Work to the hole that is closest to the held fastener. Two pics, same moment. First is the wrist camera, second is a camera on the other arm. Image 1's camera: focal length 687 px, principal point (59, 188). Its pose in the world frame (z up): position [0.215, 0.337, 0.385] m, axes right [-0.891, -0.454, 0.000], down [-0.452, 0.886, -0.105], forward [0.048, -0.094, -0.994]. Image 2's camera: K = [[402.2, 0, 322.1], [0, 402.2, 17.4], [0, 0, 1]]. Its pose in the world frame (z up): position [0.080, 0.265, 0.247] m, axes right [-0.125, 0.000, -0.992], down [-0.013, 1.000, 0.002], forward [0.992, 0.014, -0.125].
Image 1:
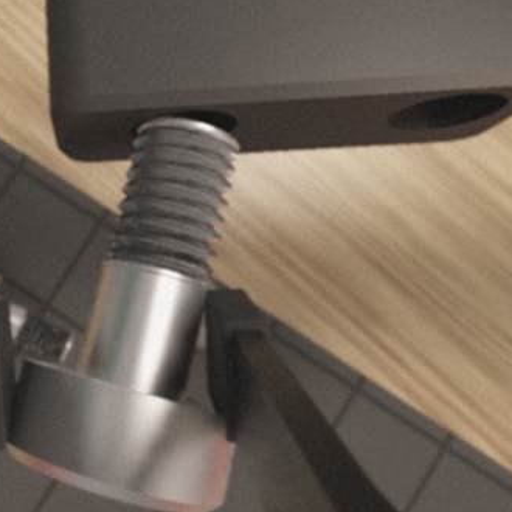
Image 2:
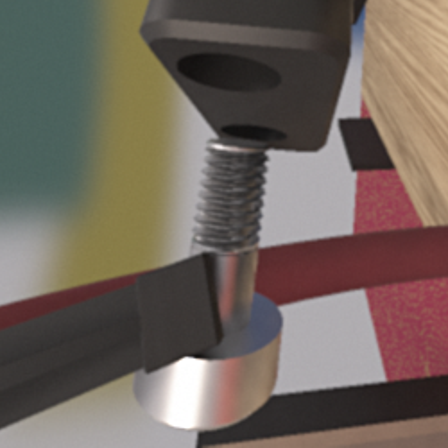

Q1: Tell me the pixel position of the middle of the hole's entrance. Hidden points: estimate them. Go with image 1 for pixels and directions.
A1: (183, 128)
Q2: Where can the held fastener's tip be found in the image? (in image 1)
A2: (188, 137)
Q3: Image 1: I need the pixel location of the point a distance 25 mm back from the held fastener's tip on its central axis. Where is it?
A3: (158, 264)
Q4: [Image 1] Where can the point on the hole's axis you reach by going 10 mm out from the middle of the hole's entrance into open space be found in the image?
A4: (187, 178)
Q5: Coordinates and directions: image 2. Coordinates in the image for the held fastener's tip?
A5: (239, 142)
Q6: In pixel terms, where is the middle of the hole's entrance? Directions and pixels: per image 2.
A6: (254, 133)
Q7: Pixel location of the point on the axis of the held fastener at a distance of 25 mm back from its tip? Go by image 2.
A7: (227, 231)
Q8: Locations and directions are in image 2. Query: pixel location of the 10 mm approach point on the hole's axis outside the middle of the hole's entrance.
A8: (249, 167)
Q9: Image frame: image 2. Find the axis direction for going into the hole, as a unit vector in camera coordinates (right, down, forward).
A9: [0.07, -0.87, 0.49]
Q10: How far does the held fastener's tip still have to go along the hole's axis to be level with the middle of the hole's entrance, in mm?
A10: 3.1 mm
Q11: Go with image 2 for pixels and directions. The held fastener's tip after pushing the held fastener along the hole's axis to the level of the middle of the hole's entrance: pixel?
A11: (240, 132)
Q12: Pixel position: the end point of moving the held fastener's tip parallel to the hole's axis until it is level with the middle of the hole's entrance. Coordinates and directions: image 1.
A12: (187, 121)
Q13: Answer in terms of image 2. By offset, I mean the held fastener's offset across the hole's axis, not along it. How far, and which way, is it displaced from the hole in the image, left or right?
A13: 4.1 mm left
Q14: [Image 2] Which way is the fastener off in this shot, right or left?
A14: It's off to the left.
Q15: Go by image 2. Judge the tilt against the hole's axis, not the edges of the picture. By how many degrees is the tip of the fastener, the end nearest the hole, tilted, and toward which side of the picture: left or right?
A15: 2° to the left
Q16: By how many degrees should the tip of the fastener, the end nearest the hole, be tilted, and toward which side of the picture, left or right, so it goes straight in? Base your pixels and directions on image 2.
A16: 2° to the right
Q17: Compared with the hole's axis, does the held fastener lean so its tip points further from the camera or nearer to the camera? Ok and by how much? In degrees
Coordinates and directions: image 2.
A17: Nearer, 17 deg
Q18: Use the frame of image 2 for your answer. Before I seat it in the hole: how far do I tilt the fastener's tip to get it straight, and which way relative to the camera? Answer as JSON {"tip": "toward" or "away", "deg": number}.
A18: {"tip": "away", "deg": 17}
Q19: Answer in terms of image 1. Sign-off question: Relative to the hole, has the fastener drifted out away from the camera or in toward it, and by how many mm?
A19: In toward the camera, 4.0 mm
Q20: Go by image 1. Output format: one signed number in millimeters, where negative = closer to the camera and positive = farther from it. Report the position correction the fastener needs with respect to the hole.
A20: 4.0
